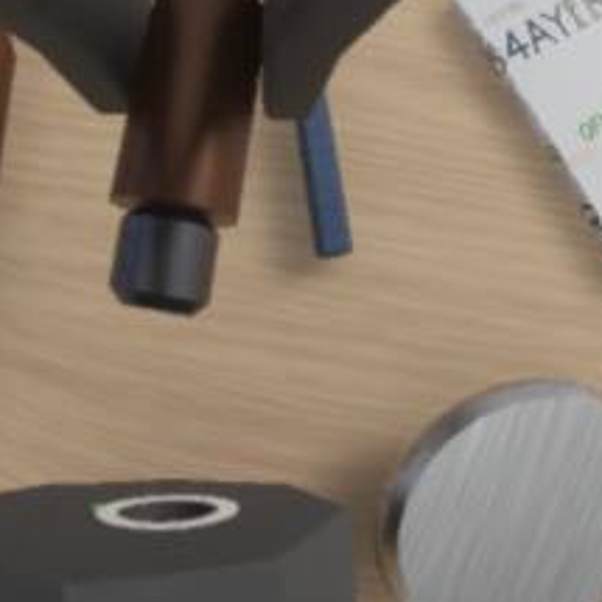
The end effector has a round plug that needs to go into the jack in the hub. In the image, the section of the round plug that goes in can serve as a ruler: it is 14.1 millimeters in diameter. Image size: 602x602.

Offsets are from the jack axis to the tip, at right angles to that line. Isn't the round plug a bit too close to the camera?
Yes
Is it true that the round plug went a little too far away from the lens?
No
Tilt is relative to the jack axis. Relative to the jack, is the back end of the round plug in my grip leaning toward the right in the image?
Yes
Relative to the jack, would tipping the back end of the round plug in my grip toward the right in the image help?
No
